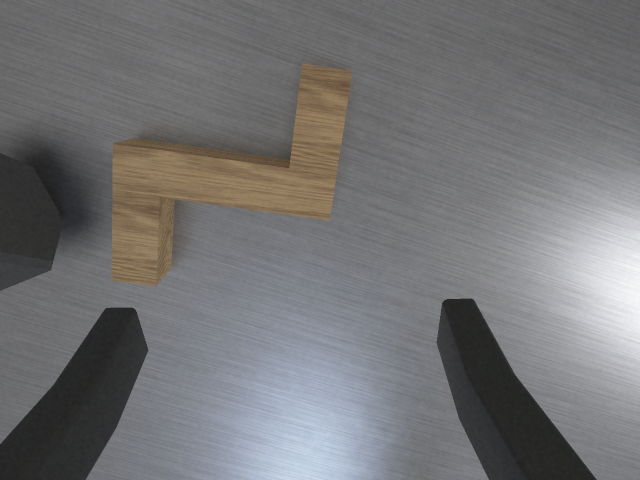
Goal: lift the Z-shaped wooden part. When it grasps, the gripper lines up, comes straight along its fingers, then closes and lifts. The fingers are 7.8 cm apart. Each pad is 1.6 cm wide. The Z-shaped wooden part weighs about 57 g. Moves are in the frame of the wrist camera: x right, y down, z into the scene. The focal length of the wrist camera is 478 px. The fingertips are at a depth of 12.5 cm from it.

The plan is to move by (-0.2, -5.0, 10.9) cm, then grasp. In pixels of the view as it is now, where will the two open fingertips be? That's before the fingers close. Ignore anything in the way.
(221, 187) and (379, 183)

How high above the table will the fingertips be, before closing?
0.5 cm

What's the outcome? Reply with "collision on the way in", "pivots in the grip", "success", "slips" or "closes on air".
collision on the way in

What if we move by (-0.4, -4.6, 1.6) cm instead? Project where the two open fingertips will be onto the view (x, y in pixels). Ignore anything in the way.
(148, 166) and (412, 158)

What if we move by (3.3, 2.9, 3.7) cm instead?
(279, 395) and (509, 390)
